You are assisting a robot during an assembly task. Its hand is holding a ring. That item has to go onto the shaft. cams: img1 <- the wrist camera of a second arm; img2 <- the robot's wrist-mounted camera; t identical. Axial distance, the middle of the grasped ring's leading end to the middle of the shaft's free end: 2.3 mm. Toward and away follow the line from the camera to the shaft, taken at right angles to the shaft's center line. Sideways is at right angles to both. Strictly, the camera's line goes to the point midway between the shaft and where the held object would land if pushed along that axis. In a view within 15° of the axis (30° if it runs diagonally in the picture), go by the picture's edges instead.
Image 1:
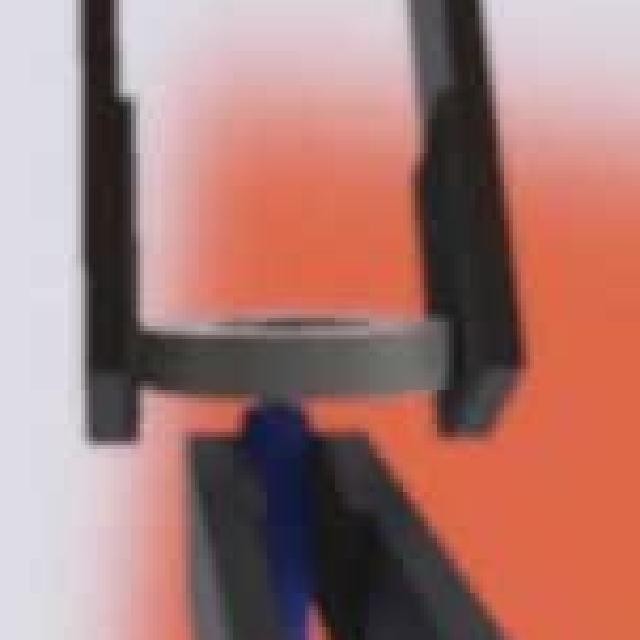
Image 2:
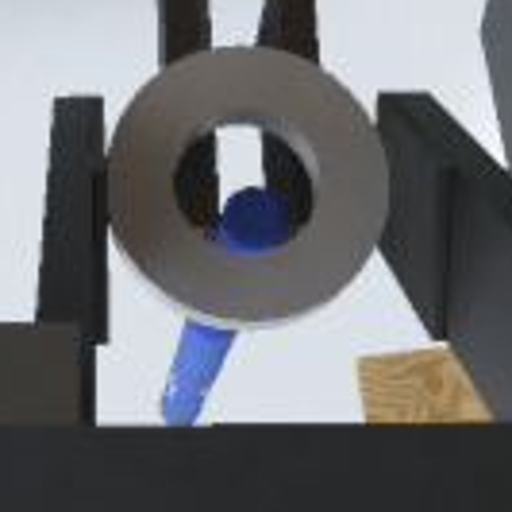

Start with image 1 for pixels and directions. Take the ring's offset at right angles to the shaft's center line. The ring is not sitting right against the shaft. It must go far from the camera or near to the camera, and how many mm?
Far from the camera, by 2 mm.
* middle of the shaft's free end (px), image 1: [275, 406]
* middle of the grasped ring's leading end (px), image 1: [292, 384]
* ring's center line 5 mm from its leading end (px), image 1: [292, 333]
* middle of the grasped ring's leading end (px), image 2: [241, 194]
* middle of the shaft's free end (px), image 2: [254, 215]
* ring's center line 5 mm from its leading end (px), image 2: [245, 182]
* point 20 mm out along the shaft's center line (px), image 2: [273, 165]
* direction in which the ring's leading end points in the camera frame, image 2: [0.04, 0.31, 0.95]
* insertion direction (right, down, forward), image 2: [0.04, 0.31, 0.95]
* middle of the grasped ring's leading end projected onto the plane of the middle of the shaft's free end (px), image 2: [239, 199]
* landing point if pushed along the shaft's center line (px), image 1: [292, 408]
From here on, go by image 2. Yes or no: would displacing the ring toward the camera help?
Yes
